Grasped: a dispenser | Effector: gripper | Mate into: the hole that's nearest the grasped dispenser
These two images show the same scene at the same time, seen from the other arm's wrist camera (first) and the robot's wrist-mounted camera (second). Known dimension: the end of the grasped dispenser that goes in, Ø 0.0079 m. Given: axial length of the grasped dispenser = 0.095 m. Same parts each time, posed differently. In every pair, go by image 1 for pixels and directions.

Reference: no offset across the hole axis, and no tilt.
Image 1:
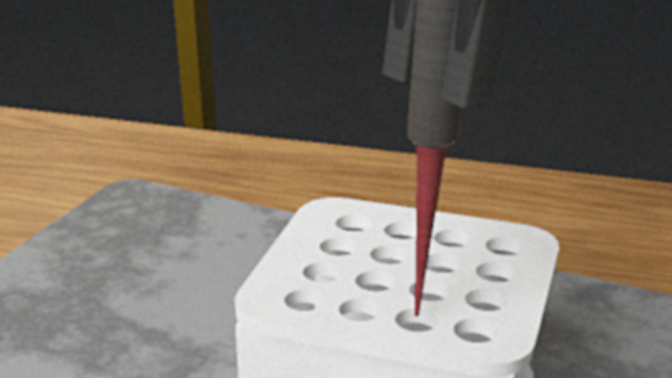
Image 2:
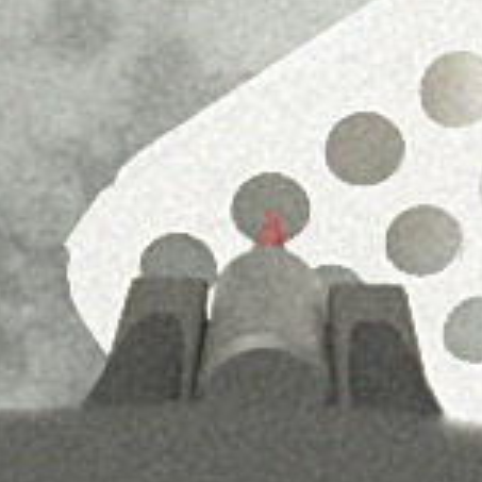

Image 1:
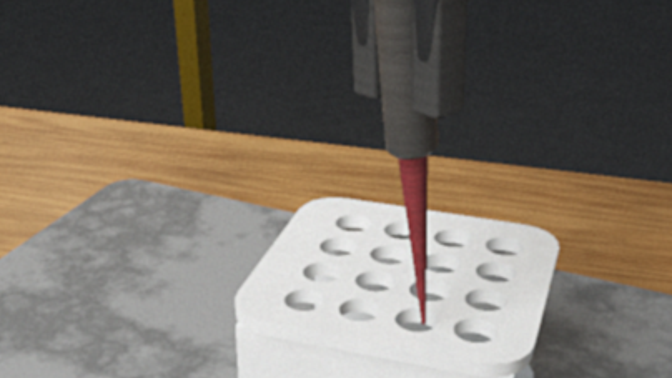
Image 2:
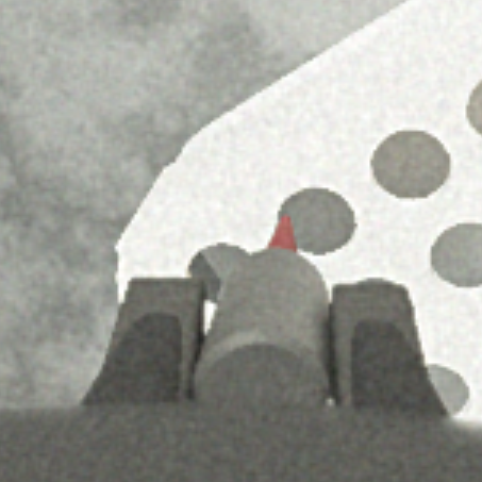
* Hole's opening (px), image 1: (416, 320)
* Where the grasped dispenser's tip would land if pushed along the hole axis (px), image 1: (423, 328)

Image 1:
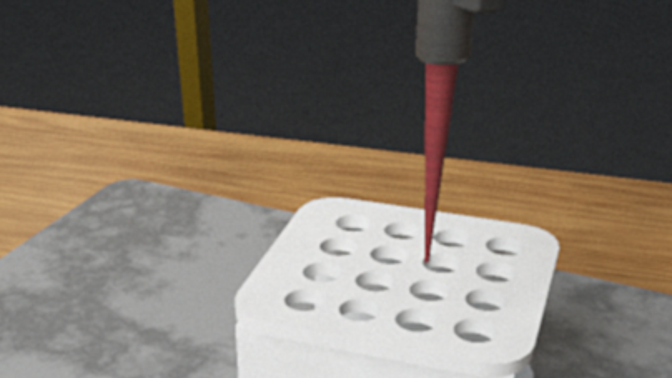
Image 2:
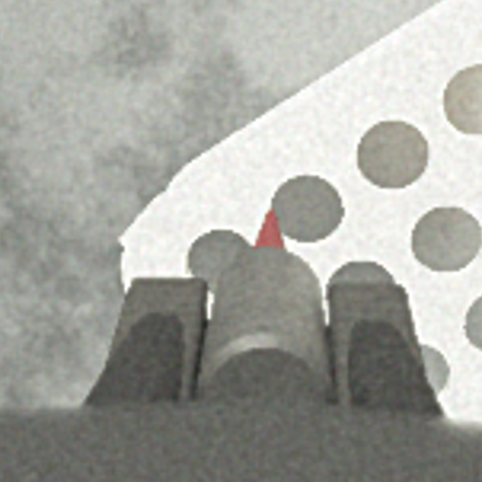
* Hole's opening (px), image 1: (416, 320)
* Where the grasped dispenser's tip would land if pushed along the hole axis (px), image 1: (420, 331)

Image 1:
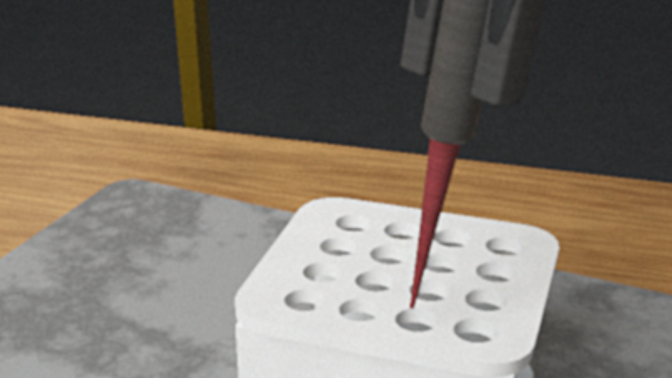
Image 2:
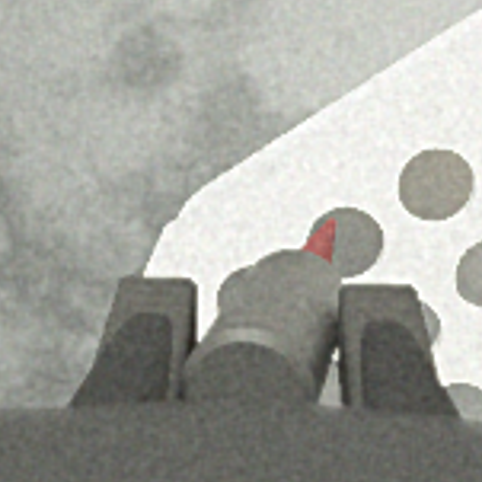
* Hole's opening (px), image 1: (416, 320)
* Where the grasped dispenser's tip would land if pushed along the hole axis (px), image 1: (409, 329)
